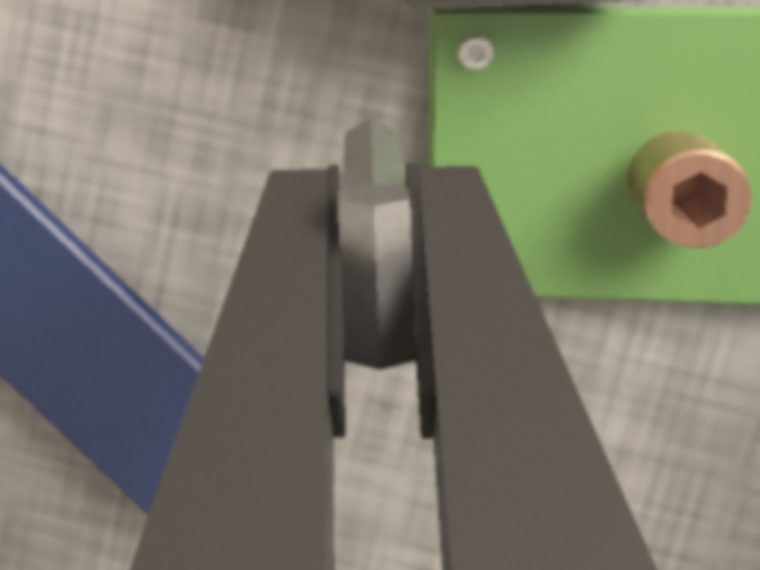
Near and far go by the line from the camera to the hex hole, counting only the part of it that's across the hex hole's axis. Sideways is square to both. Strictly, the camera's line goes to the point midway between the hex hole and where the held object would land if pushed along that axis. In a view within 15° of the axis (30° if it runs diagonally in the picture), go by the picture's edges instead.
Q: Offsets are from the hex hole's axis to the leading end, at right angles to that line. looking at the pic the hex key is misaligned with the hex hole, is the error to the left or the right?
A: to the left
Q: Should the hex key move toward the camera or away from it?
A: away
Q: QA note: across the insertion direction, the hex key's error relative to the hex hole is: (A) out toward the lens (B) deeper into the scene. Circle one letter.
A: A
